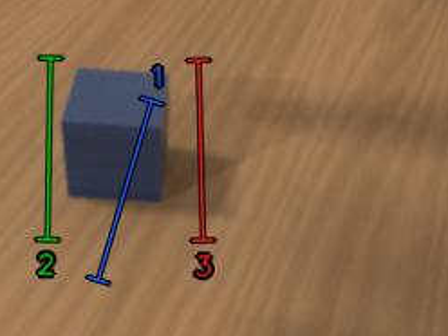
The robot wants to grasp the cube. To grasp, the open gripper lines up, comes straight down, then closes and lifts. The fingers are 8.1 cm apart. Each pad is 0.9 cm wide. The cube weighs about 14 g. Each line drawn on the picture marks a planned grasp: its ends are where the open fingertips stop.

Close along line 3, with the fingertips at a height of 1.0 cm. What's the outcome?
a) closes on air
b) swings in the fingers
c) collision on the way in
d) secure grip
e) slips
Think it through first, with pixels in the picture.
Open fingertips: [198, 60] and [203, 240]
Way in: clear.
Between the pads: nothing. They close 0.5 cm to the side of it.
Answer: a
